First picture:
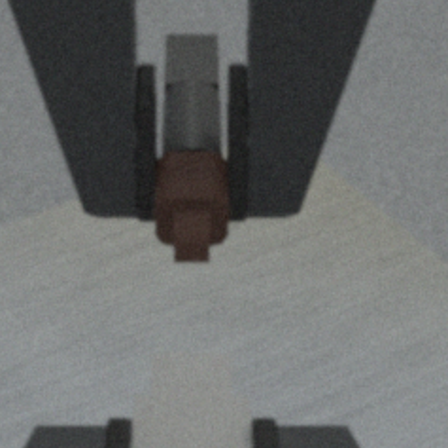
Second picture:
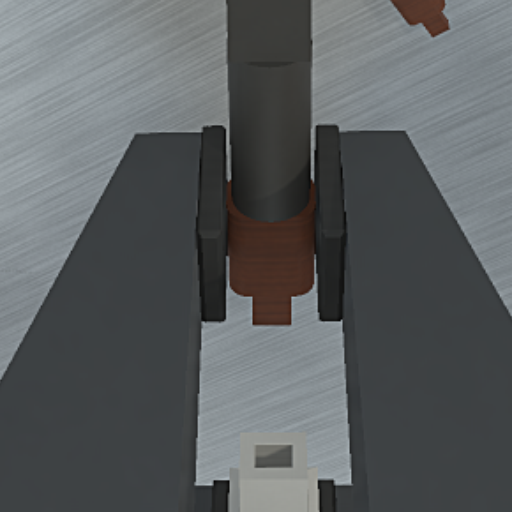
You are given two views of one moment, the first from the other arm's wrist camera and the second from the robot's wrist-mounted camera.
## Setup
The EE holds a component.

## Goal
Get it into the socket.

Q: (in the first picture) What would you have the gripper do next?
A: It's lined up and straight, so guide it straight in.
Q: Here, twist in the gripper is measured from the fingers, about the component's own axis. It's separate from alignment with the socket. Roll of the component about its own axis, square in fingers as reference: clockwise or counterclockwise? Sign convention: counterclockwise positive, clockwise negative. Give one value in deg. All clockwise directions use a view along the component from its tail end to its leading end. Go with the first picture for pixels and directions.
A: 0
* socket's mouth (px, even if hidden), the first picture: (191, 379)
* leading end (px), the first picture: (191, 252)
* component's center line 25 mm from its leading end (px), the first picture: (191, 145)
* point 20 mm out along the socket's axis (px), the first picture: (191, 269)
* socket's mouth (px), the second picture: (273, 455)
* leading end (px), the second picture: (272, 315)
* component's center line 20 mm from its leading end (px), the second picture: (270, 175)
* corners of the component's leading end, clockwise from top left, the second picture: (252, 305), (290, 305), (291, 325), (252, 326)
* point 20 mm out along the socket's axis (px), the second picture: (272, 339)
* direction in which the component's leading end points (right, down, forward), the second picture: [0.01, 0.79, 0.61]
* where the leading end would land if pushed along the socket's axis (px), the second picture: (273, 454)
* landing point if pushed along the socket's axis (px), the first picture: (191, 380)
